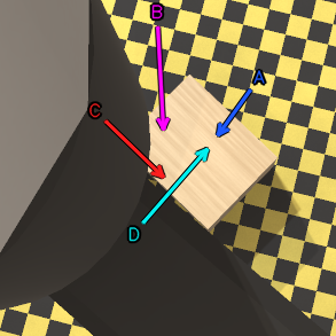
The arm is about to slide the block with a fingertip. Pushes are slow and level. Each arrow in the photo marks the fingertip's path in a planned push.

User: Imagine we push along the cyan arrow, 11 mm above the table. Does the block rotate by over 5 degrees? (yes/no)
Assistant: no
